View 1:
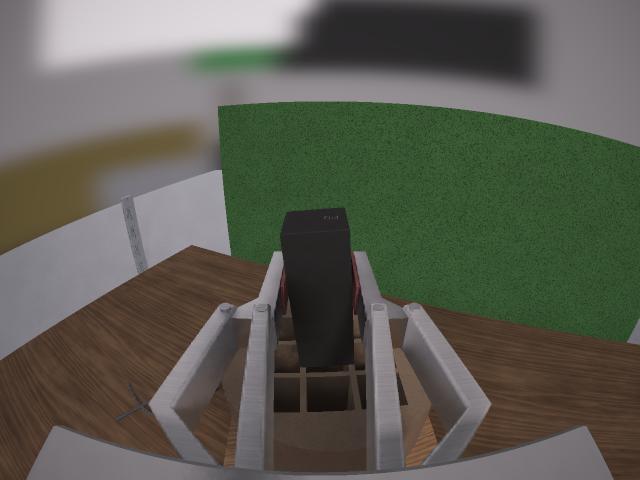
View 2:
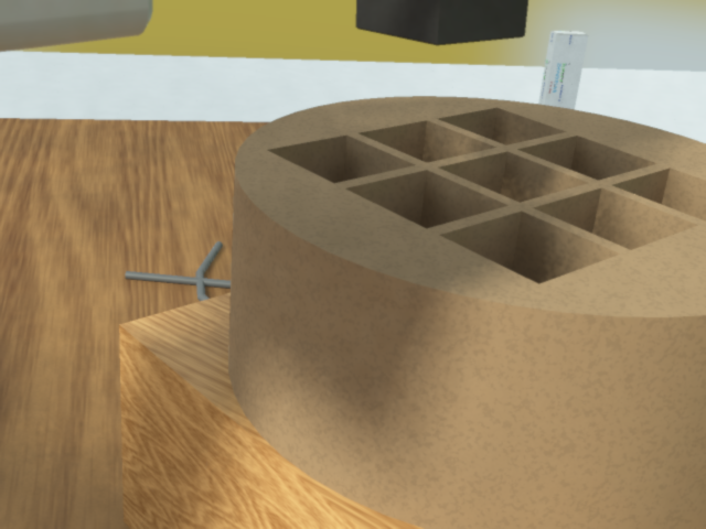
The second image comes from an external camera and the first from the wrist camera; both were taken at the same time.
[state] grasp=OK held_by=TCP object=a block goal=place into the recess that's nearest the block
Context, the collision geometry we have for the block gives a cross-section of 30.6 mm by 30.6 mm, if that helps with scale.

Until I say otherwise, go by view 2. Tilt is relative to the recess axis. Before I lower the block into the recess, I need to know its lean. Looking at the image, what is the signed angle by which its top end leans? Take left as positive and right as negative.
3°
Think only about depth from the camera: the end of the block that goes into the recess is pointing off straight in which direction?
Toward the camera
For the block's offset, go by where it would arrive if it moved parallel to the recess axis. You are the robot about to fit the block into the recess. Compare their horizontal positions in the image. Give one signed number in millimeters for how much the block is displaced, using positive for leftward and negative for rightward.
+2 mm
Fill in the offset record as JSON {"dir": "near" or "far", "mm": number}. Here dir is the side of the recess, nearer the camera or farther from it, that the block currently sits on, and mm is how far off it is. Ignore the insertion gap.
{"dir": "far", "mm": 1}
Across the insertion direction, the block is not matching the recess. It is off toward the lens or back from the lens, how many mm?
Back from the lens, 1 mm.
